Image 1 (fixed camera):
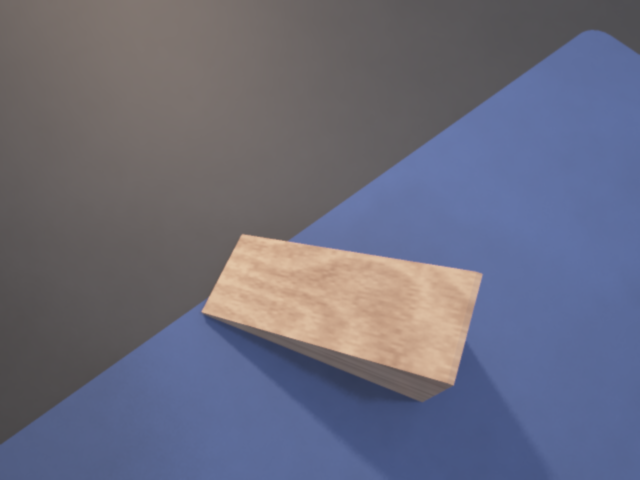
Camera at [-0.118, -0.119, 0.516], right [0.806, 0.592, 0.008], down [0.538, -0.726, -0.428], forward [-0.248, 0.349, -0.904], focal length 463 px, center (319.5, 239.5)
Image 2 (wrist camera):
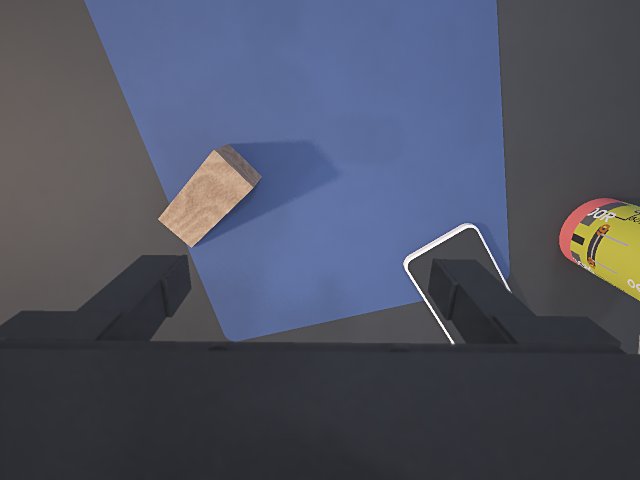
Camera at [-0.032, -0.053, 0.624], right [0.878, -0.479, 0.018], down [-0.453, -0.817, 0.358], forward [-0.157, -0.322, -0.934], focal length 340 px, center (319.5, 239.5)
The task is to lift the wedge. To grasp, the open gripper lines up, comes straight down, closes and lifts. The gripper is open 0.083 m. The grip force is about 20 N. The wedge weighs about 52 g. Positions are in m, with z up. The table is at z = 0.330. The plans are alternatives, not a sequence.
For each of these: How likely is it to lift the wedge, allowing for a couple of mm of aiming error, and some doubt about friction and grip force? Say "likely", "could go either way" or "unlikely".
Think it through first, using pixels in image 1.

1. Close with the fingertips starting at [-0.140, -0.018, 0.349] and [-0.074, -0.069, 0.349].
Open fingertips: [419, 208] and [507, 412]
Their height above the table: 0.019 m
Way in: clear.
The fingers overlap it by 0.026 m from their tips.
They meet a corner or a slope.
That's too steep for friction to hold.
Answer: unlikely

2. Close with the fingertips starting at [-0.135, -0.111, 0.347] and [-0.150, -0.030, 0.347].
Open fingertips: [289, 407] and [382, 217]
Their height above the table: 0.017 m
Way in: clear.
The fingers overlap it by 0.013 m from their tips.
Width at the pads: 0.038 m
Once gripped, the pads press on it head-on.
Weight: about 52 g
Center of mass: [360, 315], 0.009 m horizontally from the middle of where it's gripped
The pads can hold that.
Answer: likely

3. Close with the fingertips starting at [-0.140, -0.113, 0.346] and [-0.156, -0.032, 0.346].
Open fingertips: [277, 403] and [368, 214]
Their height above the table: 0.016 m
Way in: clear.
The fingers overlap it by 0.011 m from their tips.
Width at the pads: 0.038 m
Once gripped, the pads press on it head-on.
Weight: about 52 g
Center of mass: [360, 315], 0.013 m horizontally from the middle of where it's gripped
The pads can hold that.
Answer: likely

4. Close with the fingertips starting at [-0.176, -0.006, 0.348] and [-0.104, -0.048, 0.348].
Open fingertips: [363, 148] and [459, 314]
Their height above the table: 0.018 m
Way in: a finger hits the wedge at [477, 294].
Answer: unlikely

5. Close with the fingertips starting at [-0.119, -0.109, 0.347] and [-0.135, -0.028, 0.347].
Open fingertips: [331, 431] and [416, 232]
Their height above the table: 0.017 m
Way in: clear.
The fingers overlap it by 0.020 m from their tips.
Width at the pads: 0.037 m
Once gripped, the pads press on it head-on.
Weight: about 52 g
Center of mass: [360, 315], 0.007 m horizontally from the middle of where it's gripped
The pads can hold that.
Answer: likely
